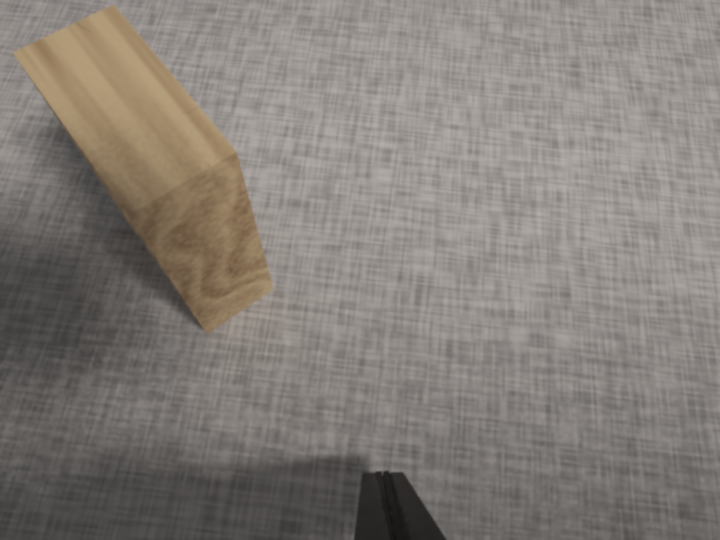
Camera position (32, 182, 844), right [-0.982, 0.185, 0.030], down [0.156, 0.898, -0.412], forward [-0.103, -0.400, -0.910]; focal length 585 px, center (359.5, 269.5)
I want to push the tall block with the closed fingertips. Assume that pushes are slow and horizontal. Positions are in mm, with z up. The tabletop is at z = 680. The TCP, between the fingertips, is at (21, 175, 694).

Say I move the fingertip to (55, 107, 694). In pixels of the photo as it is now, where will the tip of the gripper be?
(211, 262)

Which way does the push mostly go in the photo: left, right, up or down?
up

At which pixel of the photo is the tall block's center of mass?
(167, 192)

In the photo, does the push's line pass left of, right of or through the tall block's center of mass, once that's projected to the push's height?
Through it

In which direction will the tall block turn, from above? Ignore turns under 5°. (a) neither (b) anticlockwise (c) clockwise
a
